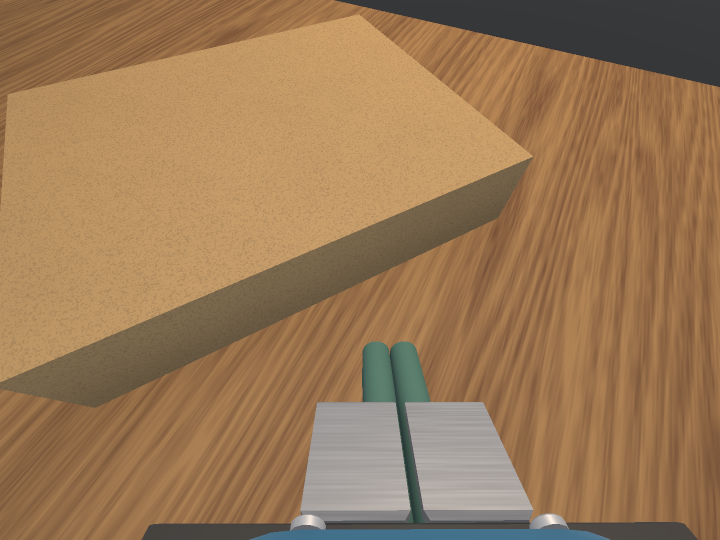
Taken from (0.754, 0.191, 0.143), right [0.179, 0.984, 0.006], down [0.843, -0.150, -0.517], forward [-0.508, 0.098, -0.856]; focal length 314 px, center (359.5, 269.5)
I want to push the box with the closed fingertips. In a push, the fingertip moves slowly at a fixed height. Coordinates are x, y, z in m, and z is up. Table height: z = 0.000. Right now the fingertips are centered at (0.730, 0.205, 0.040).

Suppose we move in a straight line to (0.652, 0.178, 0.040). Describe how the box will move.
It slides along with almost no turn.

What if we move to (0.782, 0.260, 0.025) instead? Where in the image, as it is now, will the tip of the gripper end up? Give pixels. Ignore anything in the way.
(604, 519)

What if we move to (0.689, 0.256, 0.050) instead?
(496, 226)

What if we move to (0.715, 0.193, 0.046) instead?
(344, 321)

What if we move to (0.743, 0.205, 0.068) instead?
(412, 391)

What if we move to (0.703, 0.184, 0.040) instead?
(313, 303)

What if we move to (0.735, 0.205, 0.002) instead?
(383, 401)
